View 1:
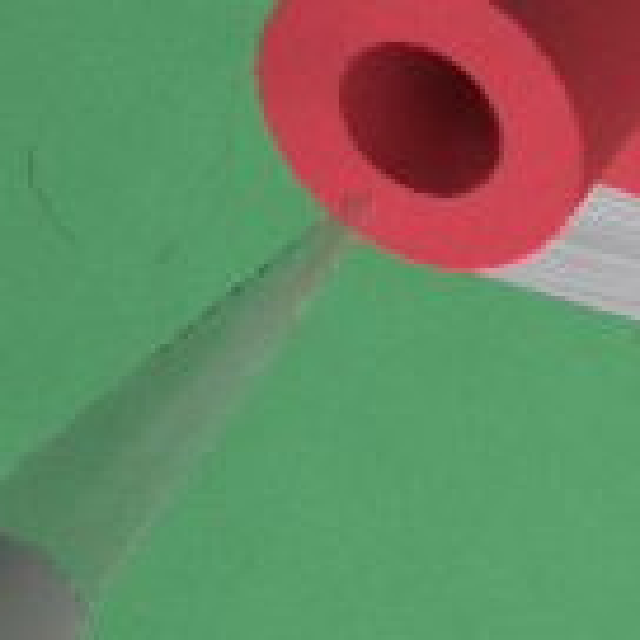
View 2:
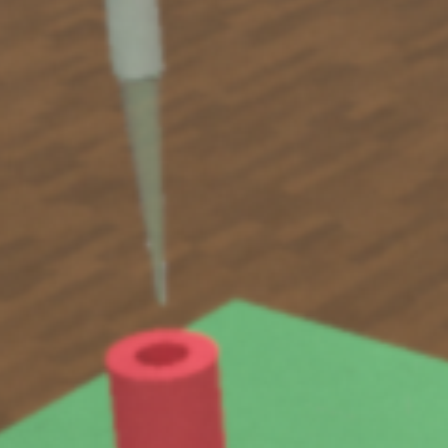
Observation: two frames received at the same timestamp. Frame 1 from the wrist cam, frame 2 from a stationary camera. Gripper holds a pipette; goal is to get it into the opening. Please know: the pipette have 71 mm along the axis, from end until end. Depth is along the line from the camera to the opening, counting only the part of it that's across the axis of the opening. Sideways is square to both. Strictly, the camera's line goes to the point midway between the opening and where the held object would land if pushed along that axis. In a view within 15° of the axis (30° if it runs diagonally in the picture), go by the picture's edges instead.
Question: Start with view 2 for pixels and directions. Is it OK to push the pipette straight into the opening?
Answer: Yes. It's lined up and straight, so push it straight in.
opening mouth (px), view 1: x=420, y=121
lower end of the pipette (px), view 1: x=363, y=202
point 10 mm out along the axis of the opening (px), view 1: x=343, y=203
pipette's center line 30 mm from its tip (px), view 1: x=59, y=522
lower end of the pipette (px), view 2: x=161, y=302
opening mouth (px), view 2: x=162, y=354
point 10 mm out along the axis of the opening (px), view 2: x=156, y=292
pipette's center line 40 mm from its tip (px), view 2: x=134, y=38
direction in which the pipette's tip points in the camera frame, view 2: [-0.02, 0.89, 0.45]
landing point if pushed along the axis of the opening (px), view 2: x=167, y=354
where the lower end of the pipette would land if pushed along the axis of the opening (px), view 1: x=427, y=134
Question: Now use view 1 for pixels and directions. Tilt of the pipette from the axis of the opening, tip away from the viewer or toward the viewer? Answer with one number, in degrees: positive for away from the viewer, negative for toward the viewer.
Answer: 0
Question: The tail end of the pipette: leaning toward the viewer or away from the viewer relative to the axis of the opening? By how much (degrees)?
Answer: 0°
